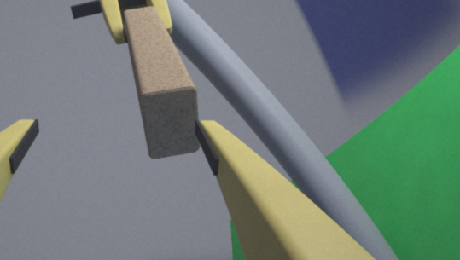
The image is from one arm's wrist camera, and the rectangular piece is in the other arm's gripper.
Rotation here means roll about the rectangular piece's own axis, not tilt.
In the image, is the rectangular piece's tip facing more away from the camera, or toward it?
toward

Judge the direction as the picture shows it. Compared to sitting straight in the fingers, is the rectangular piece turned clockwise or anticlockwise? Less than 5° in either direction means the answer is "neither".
neither

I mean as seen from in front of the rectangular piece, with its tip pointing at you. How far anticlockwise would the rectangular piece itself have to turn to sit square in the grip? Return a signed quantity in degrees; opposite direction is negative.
+3

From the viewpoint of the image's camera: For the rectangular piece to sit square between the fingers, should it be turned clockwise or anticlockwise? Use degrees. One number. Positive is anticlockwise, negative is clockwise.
+3
